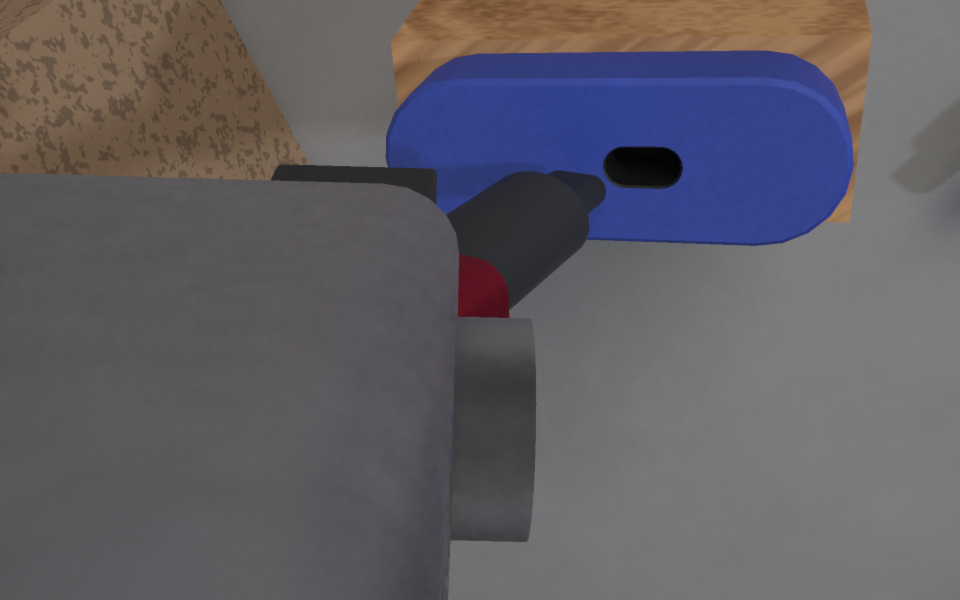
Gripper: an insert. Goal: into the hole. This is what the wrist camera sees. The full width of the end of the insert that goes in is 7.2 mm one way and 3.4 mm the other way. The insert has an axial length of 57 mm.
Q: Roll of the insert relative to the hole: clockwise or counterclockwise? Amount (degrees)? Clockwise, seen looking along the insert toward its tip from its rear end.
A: Clockwise, 1°
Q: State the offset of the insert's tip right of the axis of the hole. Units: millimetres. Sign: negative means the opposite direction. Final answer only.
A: -6.1
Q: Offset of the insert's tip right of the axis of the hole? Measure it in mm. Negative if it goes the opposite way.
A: -6.1
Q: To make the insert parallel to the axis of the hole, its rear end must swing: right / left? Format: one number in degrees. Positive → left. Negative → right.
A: -16
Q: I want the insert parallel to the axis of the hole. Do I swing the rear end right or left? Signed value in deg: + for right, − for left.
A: +16
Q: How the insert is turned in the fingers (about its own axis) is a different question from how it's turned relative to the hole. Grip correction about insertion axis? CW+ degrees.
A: +6°
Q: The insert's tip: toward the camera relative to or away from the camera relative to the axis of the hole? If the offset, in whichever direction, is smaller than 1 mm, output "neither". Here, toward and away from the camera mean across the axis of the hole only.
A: Away
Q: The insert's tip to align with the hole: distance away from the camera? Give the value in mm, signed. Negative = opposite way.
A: -2.7
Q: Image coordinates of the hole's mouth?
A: (642, 167)
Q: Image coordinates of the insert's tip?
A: (576, 186)
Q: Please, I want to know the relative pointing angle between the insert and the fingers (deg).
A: 30°
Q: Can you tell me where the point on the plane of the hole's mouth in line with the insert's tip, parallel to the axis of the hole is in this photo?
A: (582, 172)
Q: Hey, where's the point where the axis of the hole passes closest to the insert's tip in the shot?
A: (638, 182)
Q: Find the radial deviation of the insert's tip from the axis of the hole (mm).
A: 6.7 mm
